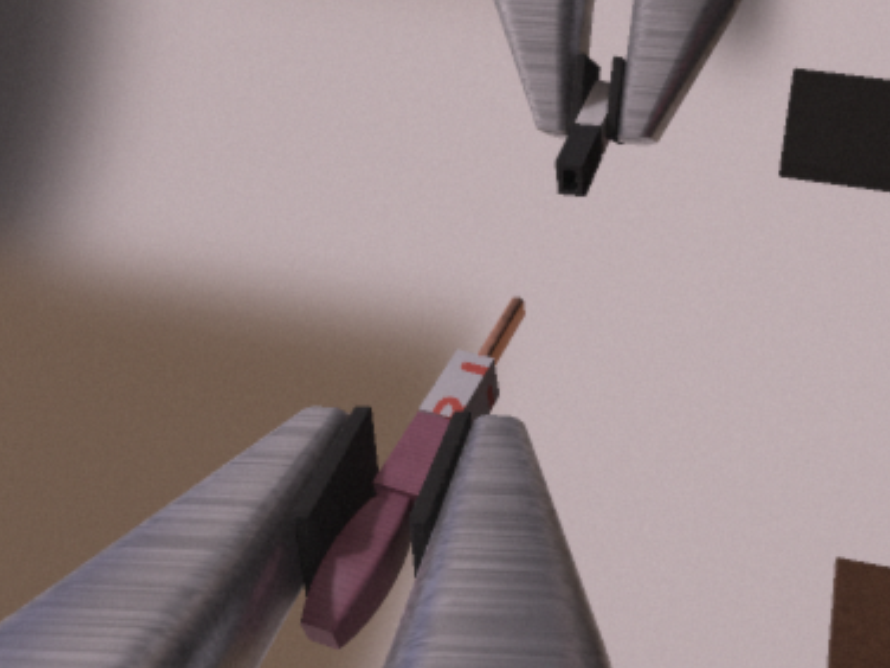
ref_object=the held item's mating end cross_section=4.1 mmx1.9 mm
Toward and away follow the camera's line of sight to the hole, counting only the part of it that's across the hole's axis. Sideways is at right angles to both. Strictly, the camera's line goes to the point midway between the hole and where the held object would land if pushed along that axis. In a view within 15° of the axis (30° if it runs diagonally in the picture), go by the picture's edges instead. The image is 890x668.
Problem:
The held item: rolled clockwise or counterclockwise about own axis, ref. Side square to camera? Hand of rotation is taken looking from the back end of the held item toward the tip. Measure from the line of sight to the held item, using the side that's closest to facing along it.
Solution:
counterclockwise
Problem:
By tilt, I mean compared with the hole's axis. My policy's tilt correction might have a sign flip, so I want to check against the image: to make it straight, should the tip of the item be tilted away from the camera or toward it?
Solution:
The tip should be tilted away from the camera.
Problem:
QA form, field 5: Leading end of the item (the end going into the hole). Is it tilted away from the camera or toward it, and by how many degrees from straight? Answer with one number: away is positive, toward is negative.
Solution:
-6°
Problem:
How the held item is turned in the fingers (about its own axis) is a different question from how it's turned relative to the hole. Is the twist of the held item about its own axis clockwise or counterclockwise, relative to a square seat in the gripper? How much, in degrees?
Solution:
Can't tell exactly from this view: probably between 11° clockwise and 21° counterclockwise. I'd look again from closer, or from another side.
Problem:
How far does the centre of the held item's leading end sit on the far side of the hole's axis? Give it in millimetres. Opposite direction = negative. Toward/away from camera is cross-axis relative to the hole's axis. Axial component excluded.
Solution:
1
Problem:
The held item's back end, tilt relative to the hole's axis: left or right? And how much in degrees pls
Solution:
left, 6°
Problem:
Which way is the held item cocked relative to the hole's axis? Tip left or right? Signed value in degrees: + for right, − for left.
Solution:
6
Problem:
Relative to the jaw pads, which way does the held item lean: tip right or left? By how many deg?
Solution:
right, 14°
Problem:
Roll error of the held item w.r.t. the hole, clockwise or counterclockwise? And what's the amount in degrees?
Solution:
Can't tell exactly from this view: somewhere between 15° clockwise and 16° counterclockwise. I'd look again from closer, or from another side.
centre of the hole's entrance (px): x=569, y=180
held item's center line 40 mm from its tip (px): x=354, y=578
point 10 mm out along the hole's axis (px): x=553, y=215
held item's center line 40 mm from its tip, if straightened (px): x=394, y=578
